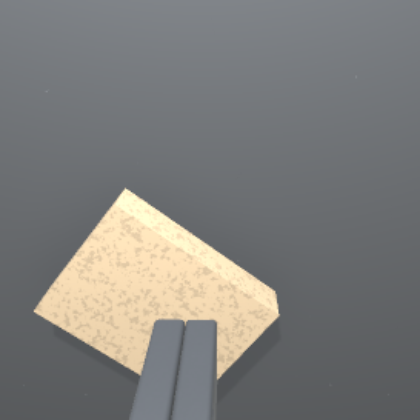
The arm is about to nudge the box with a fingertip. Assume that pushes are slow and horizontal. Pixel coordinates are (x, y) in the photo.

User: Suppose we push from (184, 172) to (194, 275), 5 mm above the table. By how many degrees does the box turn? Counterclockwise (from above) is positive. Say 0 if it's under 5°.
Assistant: -15

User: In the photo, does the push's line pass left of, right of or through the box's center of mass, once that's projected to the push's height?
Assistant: Right of it

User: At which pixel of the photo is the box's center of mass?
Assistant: (159, 301)

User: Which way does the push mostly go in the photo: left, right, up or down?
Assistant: down
